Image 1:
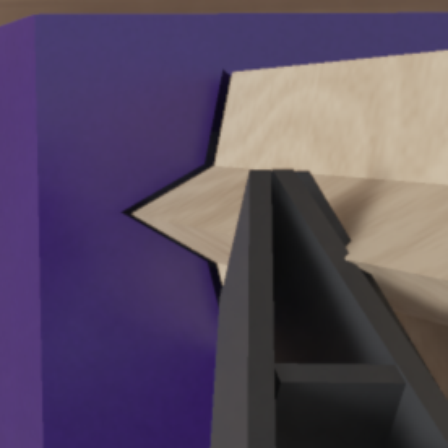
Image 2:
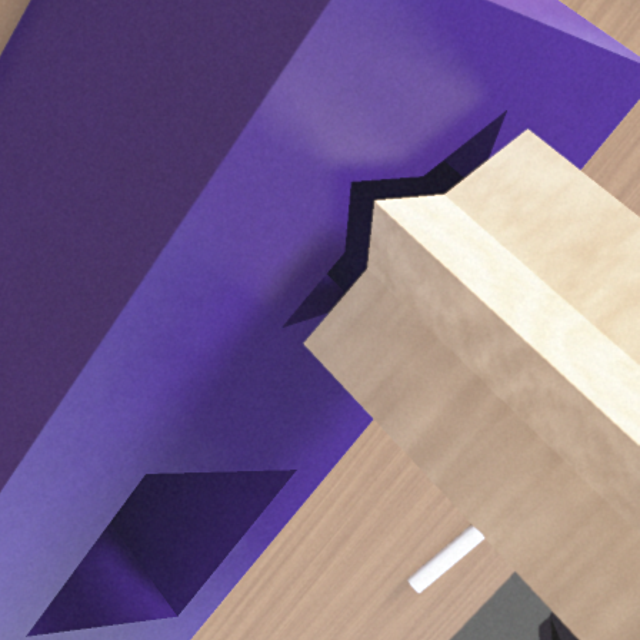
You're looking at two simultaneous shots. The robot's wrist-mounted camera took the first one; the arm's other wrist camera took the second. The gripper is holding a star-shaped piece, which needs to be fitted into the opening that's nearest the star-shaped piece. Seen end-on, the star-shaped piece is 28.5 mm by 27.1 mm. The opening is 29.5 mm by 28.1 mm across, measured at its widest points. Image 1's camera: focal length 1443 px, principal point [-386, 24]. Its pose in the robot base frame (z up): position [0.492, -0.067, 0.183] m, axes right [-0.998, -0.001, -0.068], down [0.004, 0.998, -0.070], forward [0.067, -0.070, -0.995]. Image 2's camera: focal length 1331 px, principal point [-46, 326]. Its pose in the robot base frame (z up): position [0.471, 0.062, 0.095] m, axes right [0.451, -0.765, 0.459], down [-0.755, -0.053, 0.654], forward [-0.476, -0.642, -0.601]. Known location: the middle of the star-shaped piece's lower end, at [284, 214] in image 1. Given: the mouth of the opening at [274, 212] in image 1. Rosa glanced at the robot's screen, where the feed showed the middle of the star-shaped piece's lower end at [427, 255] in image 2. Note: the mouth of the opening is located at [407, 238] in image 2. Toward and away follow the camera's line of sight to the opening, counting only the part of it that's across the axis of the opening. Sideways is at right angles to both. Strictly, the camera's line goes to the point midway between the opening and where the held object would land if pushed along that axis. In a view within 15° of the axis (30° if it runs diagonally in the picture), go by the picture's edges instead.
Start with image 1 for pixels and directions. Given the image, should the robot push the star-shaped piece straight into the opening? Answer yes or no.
Yes. It's lined up and straight, so slide it straight in.
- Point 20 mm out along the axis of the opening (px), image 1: [362, 226]
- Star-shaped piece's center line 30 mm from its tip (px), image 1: [432, 237]
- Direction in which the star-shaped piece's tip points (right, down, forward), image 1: [0.07, 0.07, 1.00]
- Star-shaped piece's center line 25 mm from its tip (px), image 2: [620, 433]
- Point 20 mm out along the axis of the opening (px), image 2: [553, 373]
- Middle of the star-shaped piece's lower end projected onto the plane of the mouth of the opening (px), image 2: [408, 237]
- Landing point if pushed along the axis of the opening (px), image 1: [272, 212]
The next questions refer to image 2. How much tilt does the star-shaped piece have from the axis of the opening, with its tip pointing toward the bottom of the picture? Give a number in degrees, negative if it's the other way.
0
